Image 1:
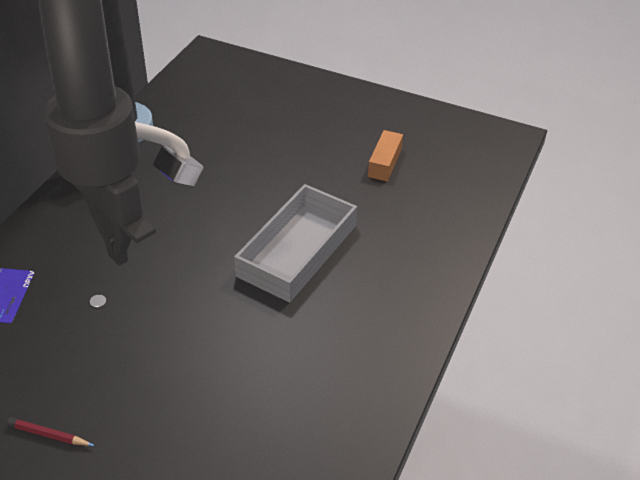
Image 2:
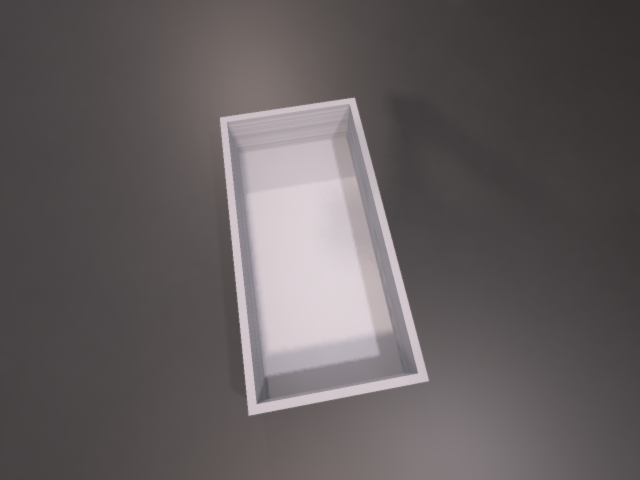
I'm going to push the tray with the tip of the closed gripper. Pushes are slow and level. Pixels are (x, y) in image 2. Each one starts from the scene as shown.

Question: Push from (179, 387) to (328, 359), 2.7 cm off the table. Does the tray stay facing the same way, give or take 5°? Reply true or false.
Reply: false

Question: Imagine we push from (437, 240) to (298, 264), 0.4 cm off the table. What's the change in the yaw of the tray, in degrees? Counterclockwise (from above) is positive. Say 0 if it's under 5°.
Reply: -19

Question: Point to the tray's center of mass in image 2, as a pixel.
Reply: (311, 246)

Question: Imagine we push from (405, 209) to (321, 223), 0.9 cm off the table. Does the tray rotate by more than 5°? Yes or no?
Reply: Yes

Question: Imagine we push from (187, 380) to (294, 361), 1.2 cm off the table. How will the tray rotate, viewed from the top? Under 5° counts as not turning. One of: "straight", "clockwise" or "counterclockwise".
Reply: counterclockwise

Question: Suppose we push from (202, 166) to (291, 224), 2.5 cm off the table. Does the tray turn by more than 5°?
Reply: Yes.

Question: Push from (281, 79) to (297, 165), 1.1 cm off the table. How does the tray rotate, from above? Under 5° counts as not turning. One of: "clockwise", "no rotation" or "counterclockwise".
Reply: no rotation

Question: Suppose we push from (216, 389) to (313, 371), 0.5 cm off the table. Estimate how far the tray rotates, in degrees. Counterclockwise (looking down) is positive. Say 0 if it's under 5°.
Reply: 23

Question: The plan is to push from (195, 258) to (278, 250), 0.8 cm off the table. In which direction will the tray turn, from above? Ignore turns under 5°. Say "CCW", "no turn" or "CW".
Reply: no turn

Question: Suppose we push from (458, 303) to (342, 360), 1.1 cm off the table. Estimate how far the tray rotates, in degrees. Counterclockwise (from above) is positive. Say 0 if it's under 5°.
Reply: -28

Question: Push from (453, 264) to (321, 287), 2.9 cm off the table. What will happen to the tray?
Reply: It slides, and turns clockwise by about 25° (seen from above).

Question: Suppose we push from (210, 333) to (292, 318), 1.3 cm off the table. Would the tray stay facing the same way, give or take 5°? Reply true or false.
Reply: false

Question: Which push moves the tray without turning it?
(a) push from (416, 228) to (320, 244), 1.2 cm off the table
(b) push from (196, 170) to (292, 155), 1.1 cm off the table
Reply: (a)
